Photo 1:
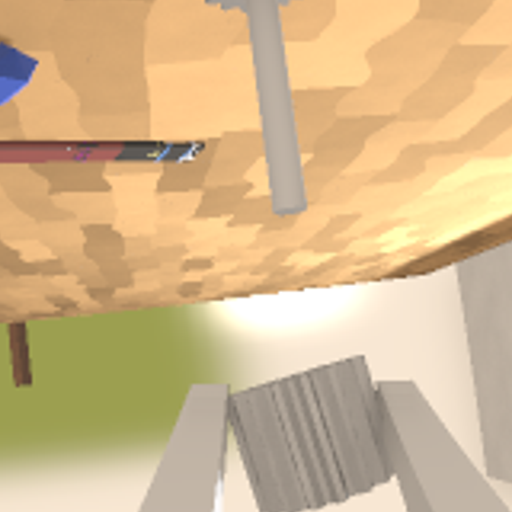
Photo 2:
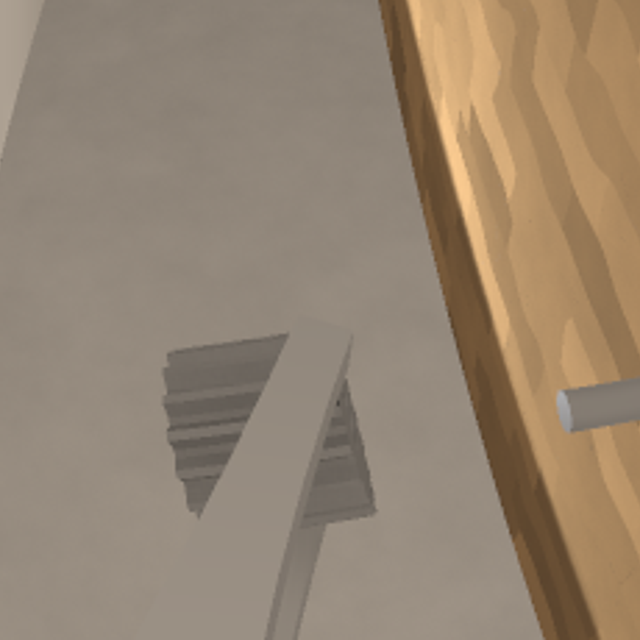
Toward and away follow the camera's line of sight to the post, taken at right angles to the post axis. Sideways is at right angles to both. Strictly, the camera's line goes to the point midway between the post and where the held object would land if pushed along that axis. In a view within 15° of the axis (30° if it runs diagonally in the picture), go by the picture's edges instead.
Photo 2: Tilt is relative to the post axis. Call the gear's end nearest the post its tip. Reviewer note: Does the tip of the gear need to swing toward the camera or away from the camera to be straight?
The tip needs to swing 7° away from the camera.

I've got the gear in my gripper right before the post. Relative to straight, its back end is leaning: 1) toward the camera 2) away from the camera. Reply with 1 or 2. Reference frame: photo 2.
2

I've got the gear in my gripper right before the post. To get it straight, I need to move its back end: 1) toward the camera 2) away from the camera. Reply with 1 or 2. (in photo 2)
1

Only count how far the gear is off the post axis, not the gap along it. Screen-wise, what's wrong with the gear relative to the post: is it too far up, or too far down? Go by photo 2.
It's too far up on the screen.

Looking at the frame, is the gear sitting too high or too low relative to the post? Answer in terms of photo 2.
Too high

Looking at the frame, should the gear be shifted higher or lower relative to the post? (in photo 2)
Lower

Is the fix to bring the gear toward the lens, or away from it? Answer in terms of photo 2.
Away from the lens, 3 mm.

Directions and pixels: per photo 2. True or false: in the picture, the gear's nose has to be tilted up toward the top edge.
False
